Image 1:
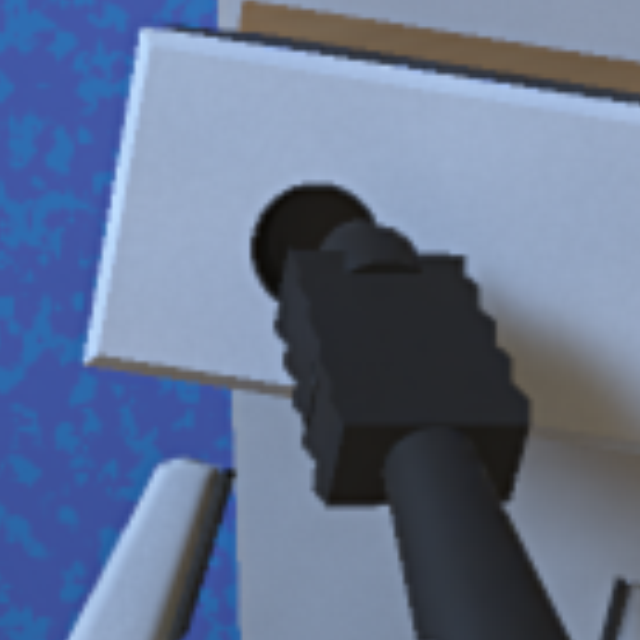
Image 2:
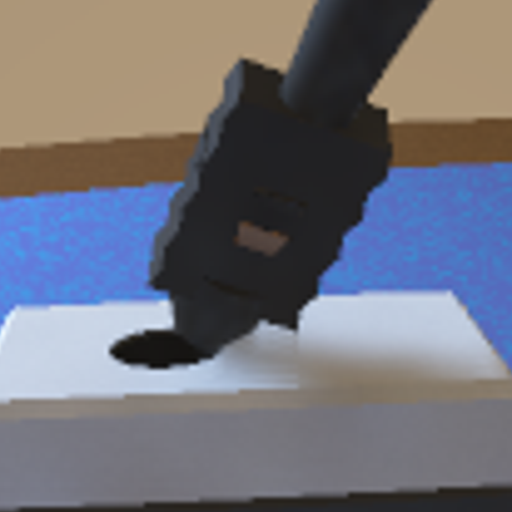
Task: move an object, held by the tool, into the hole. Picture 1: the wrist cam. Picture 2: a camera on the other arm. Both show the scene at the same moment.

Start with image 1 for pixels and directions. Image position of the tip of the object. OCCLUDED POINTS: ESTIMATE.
(356, 250)
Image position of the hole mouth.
(316, 248)
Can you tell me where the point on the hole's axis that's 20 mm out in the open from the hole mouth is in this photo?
(278, 276)
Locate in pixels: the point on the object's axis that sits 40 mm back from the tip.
(462, 559)
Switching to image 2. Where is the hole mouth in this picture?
(166, 347)
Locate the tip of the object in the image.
(202, 327)
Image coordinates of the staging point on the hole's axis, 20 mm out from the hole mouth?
(158, 162)
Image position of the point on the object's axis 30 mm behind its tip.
(317, 103)
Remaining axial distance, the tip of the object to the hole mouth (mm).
1.8 mm
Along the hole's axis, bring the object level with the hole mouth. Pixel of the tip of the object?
(202, 343)
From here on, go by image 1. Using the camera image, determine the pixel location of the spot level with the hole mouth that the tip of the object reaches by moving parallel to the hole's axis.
(358, 248)
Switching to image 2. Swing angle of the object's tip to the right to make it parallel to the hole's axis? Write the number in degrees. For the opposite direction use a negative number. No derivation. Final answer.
21
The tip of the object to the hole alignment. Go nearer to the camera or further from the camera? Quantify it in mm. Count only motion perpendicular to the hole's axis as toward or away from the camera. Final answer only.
Nearer, 0.6 mm
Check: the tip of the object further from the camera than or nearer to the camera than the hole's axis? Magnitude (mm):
Further, 0.6 mm
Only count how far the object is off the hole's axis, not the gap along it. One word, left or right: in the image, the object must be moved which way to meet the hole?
left
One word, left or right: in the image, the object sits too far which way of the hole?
right
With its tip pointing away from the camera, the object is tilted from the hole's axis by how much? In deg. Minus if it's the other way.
25
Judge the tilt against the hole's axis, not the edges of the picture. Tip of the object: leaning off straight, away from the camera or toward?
Away
